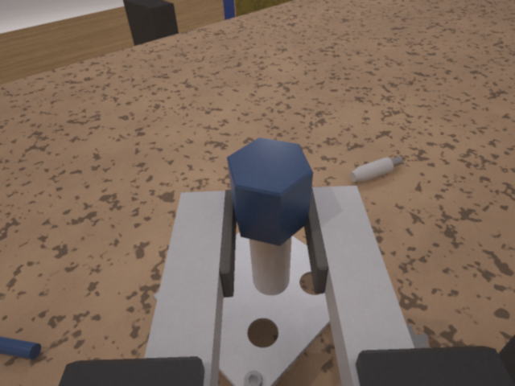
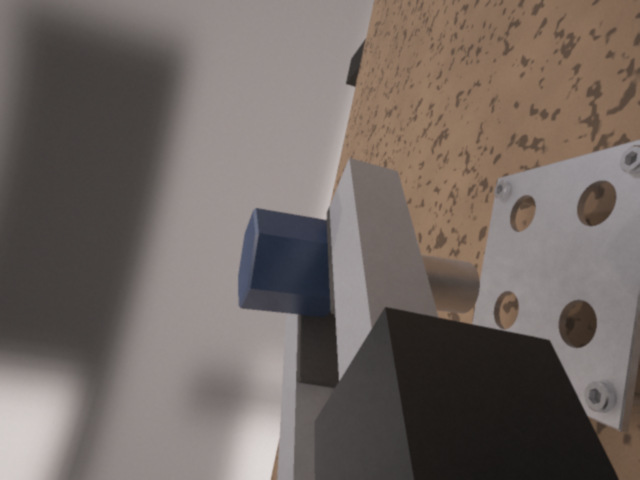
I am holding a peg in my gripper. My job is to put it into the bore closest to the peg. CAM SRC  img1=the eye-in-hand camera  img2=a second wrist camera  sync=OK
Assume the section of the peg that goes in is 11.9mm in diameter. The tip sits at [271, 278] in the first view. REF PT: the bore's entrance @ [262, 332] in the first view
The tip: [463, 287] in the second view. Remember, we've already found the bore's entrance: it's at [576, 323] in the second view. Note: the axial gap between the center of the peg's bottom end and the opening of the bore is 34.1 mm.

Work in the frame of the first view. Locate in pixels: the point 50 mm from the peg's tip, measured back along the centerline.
[268, 163]
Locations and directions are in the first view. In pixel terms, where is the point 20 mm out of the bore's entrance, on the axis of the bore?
[261, 303]
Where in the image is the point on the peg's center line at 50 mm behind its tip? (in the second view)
[246, 257]
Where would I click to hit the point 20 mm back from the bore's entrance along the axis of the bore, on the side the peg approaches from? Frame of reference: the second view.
[507, 309]
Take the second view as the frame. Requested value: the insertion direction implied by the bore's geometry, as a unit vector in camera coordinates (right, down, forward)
[0.95, 0.22, 0.21]
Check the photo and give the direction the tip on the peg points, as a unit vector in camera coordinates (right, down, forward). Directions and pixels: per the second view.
[0.95, 0.15, 0.29]
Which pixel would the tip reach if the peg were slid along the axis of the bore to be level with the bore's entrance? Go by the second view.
[586, 314]
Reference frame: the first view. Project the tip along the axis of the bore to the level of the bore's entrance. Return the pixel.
[272, 331]
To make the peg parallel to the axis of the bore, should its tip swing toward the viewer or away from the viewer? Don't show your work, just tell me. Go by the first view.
Toward
